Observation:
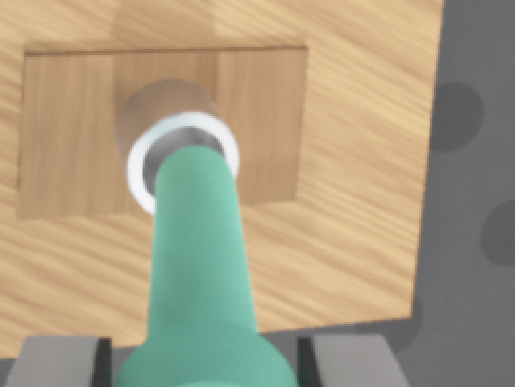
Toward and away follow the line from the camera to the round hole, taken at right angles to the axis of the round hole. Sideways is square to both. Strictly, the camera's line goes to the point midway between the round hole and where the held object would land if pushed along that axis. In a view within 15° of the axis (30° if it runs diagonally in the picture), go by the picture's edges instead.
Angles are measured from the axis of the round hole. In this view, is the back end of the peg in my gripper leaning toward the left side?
Yes

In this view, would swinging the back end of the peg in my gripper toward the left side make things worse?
Yes

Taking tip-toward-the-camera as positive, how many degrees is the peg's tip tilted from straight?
-12 degrees

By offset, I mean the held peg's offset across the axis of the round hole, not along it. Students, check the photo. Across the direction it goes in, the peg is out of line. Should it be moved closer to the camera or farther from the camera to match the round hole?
Farther

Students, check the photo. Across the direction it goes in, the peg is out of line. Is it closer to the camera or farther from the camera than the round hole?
Closer

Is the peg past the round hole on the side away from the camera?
No
